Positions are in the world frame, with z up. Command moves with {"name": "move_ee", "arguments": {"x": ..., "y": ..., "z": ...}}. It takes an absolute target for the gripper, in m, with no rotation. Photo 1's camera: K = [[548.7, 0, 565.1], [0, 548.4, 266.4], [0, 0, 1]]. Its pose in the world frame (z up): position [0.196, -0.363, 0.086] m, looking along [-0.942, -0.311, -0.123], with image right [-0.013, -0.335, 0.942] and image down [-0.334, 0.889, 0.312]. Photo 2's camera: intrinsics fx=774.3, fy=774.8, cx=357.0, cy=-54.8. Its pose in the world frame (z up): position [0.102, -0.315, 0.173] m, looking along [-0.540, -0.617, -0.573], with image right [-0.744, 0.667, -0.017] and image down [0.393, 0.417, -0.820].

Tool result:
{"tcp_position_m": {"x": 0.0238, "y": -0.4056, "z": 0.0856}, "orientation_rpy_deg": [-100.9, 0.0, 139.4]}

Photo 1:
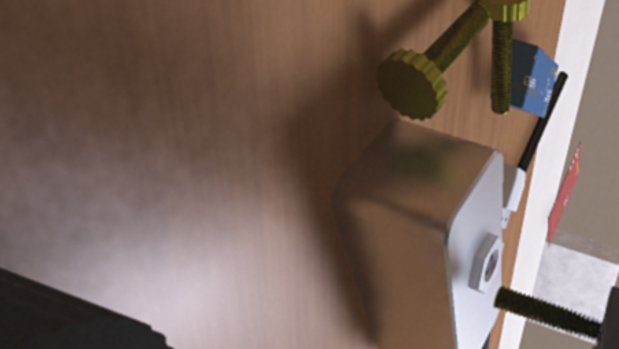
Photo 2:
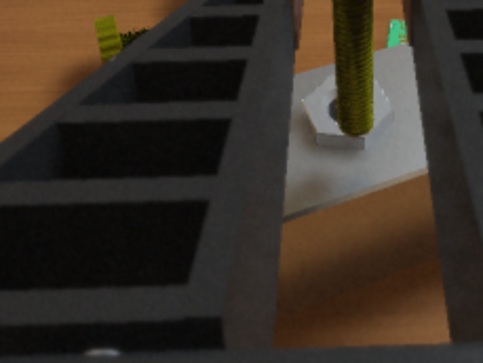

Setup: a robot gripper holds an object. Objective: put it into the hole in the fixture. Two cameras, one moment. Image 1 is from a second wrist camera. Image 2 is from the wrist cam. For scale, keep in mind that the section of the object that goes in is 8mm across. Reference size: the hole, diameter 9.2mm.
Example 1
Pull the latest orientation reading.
[-100.9, 0.0, 139.4]
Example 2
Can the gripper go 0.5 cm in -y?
{"name": "move_ee", "arguments": {"x": 0.0238, "y": -0.4106, "z": 0.0856}}
